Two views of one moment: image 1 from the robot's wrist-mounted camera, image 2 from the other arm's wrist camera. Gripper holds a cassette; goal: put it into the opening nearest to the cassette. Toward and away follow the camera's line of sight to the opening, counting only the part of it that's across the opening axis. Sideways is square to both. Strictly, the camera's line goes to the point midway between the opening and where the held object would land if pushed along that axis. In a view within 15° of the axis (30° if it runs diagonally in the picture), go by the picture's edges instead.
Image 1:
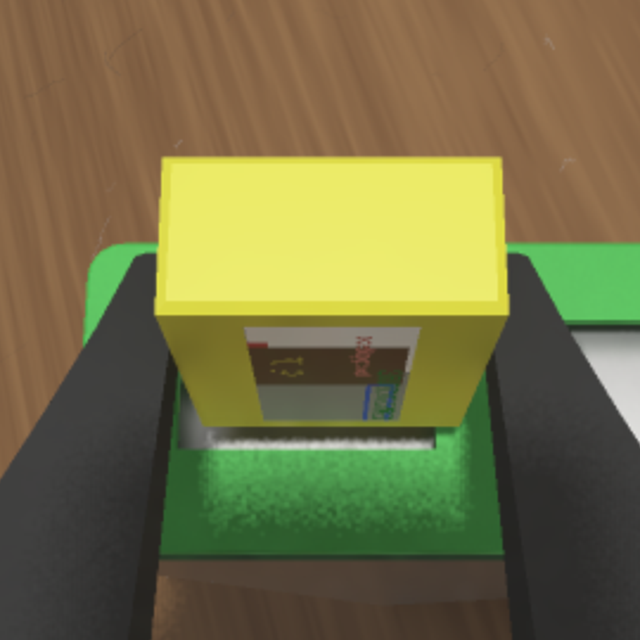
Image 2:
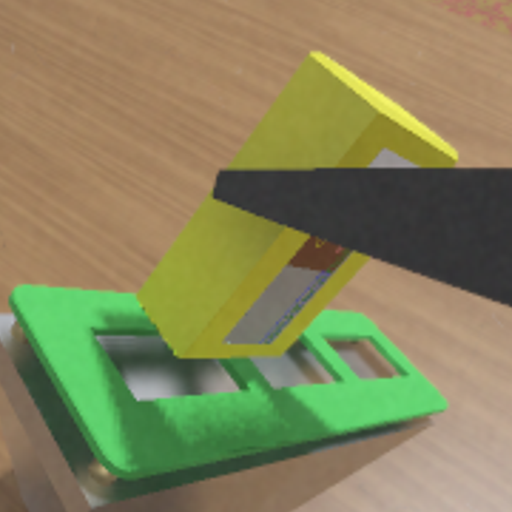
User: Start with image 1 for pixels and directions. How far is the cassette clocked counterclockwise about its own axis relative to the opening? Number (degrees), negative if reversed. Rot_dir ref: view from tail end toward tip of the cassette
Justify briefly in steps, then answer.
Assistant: Across its tip, its midline runs from (213, 368) to (448, 368)
Matched to the opening, that would run from (213, 368) to (448, 368)
So it's rolled about 0°
Answer: 0
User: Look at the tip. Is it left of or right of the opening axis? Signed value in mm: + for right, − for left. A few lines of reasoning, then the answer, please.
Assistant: Tip at (331, 368), opening at (306, 383)
Gap along the axis ≈ 8.5 mm
Pushed straight in, it lands at (331, 384)
Its miss has a component of 24.4 px right
Scale that way ≈ 7.3 px/mm
Offset = 24.4 / 7.3 = 3.3 mm
Answer: +3.3
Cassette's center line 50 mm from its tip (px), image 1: (331, 240)
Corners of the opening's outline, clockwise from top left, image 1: (181, 320), (432, 320), (436, 449), (176, 449)
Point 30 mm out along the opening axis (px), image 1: (302, 321)
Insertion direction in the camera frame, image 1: [0.00, 0.35, 0.94]
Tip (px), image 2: (209, 332)
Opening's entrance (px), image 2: (175, 361)
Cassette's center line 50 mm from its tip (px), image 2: (382, 120)
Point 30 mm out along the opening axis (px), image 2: (265, 247)
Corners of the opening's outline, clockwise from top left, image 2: (89, 327), (205, 330), (251, 390), (137, 400)
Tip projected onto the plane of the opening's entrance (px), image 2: (186, 360)
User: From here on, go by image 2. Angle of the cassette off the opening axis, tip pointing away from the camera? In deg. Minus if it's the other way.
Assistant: 0
